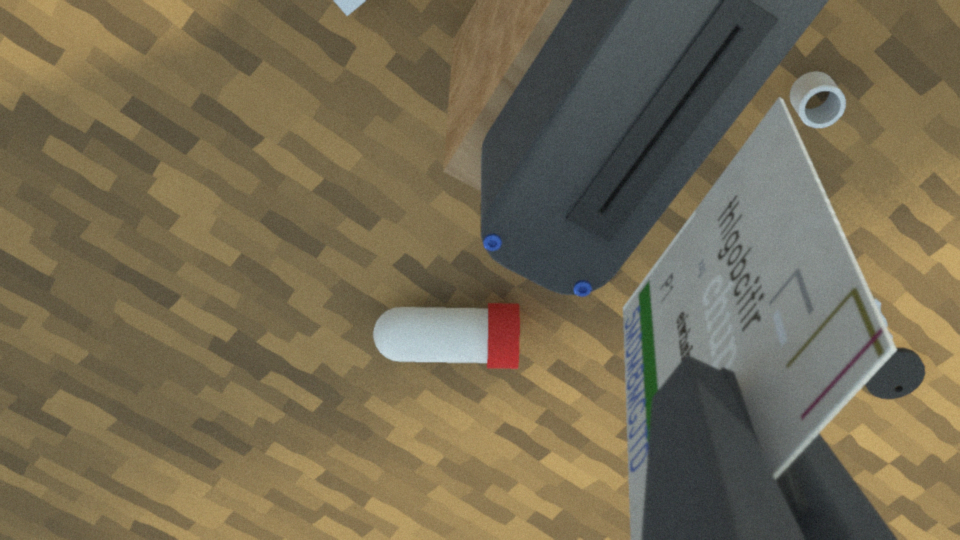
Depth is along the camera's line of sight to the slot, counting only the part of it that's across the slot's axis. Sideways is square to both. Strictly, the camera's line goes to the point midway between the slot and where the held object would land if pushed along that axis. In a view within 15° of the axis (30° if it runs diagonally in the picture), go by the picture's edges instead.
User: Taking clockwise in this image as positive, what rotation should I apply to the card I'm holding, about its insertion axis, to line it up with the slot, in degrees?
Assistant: +2°
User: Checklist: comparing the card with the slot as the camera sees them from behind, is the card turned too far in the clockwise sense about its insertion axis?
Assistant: No
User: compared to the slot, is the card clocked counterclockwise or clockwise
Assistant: counterclockwise
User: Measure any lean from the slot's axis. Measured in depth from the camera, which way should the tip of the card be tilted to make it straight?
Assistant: Toward the camera
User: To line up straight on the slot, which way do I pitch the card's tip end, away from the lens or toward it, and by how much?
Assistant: Toward the lens, 5°
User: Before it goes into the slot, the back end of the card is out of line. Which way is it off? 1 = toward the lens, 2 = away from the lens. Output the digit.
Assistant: 1
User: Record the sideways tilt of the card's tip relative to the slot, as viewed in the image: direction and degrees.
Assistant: Right, 4°
